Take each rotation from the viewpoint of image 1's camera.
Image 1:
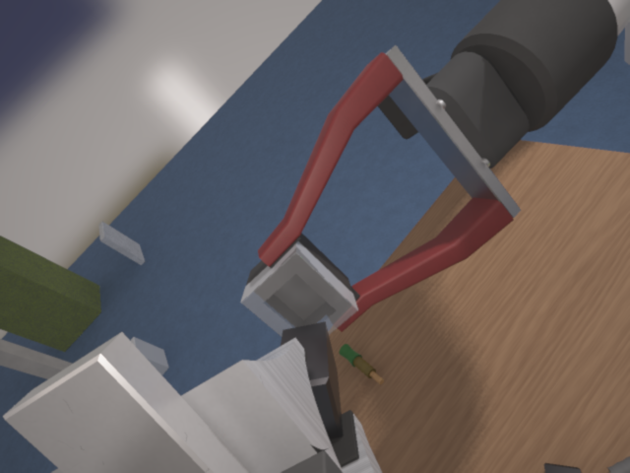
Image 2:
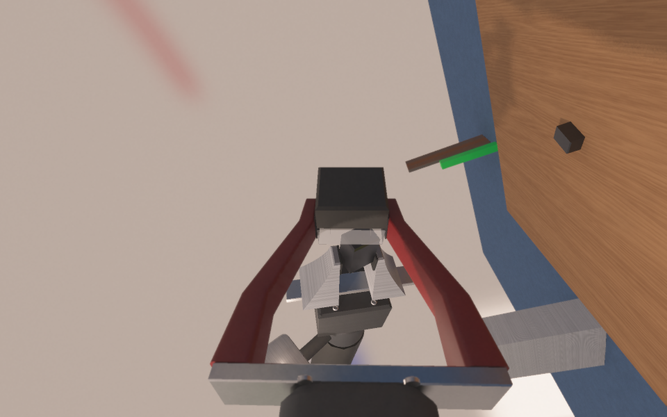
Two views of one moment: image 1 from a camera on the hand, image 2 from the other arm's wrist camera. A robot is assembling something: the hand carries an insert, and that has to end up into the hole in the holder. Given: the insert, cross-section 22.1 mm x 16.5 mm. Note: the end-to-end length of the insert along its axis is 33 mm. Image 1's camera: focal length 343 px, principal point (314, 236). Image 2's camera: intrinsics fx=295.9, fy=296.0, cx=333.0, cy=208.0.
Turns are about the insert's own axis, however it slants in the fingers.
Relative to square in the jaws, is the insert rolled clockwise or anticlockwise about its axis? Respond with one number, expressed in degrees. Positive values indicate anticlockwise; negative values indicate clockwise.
-21

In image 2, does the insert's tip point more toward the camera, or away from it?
Toward
